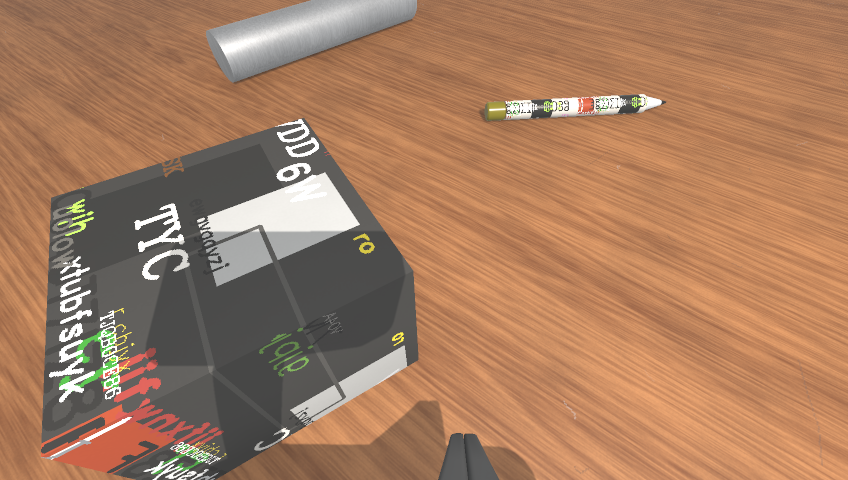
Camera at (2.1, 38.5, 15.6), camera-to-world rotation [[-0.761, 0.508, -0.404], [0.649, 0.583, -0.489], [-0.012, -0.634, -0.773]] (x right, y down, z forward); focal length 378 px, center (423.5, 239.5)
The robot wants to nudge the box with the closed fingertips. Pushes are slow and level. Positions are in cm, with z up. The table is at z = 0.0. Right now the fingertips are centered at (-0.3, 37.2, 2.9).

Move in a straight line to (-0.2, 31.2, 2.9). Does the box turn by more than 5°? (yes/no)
yes

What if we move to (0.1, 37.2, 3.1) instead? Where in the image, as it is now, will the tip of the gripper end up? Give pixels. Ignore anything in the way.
(454, 448)

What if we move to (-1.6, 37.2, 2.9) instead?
(492, 411)

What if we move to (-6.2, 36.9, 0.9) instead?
(557, 342)

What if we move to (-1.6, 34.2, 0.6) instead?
(431, 367)
